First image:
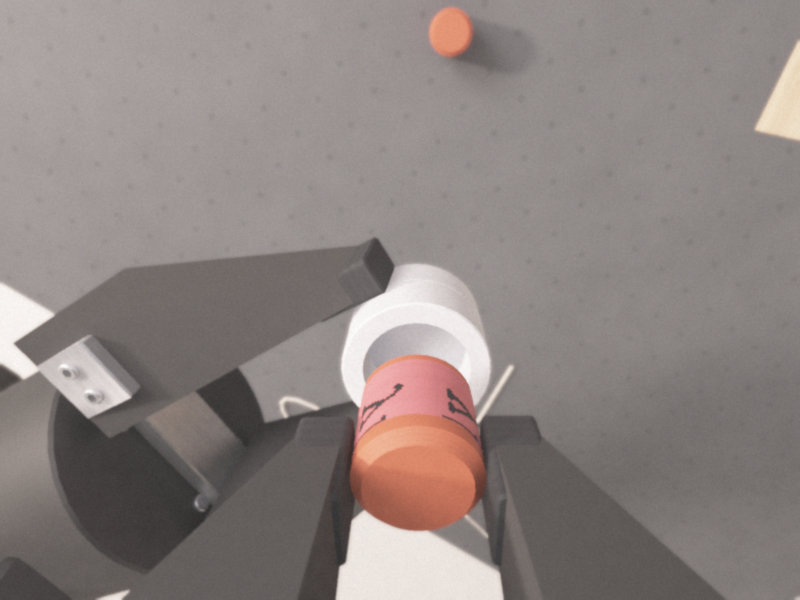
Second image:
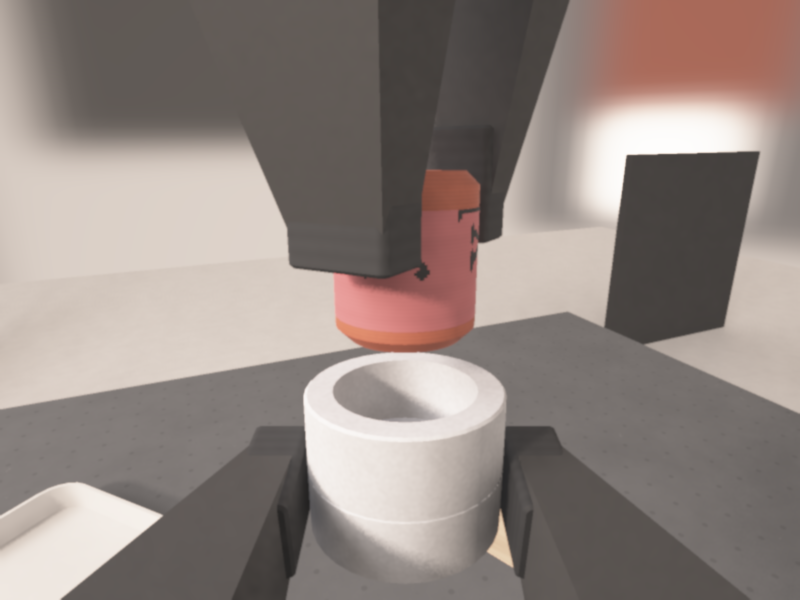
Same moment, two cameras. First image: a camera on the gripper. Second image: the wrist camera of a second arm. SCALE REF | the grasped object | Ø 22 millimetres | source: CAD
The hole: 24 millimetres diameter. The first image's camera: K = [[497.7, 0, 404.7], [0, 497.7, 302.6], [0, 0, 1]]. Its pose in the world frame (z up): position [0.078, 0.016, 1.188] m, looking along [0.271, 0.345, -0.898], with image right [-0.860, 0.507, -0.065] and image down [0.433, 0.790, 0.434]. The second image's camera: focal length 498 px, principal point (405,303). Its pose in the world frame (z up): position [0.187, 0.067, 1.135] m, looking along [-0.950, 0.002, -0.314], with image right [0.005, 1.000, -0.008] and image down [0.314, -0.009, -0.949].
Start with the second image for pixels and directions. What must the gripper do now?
It's lined up and straight, so slide it straight in.
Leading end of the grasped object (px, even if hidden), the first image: (416,396)
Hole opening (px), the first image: (416,371)
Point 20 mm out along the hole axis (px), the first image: (417,429)
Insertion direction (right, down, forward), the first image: [0.01, -0.42, 0.91]
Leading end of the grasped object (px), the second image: (405,333)
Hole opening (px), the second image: (405,387)
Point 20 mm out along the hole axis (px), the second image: (405,268)
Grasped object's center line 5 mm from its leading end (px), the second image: (405,303)
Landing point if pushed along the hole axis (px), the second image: (405,387)
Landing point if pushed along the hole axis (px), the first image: (416,371)
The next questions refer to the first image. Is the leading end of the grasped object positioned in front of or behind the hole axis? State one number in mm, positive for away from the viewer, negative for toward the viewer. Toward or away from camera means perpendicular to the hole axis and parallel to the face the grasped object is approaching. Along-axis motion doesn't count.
0.0
